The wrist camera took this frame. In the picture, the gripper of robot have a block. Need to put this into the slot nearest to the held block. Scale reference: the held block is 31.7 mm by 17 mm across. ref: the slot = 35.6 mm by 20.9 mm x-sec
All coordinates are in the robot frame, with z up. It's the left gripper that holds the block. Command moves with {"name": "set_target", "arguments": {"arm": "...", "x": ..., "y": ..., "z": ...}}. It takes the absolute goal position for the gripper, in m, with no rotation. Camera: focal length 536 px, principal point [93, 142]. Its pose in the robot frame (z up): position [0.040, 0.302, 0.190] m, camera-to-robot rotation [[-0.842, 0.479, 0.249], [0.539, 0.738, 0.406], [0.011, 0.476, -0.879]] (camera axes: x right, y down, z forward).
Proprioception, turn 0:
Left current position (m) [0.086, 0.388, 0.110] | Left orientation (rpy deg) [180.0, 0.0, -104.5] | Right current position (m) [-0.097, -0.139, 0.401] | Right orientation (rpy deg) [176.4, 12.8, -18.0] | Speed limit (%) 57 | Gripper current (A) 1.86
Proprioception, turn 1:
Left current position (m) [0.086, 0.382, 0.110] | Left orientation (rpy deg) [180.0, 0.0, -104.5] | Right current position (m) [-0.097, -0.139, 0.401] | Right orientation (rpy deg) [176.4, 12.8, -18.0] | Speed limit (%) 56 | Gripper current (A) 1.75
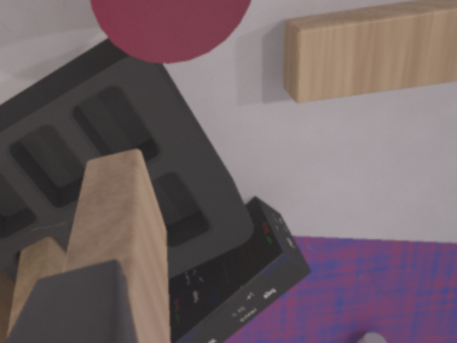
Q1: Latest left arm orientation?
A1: [180.0, 0.0, -104.5]

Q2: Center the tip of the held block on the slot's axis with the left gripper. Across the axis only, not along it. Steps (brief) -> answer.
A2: Now at [0.086, 0.382, 0.110]
Move by [0.002, 0.000, 0.000]
x: 0.086 + 0.002 = 0.088
y: 0.382 + 0.000 = 0.382
z: 0.110 + 0.000 = 0.110
=> {"name": "set_target", "arguments": {"arm": "left", "x": 0.088, "y": 0.382, "z": 0.110}}
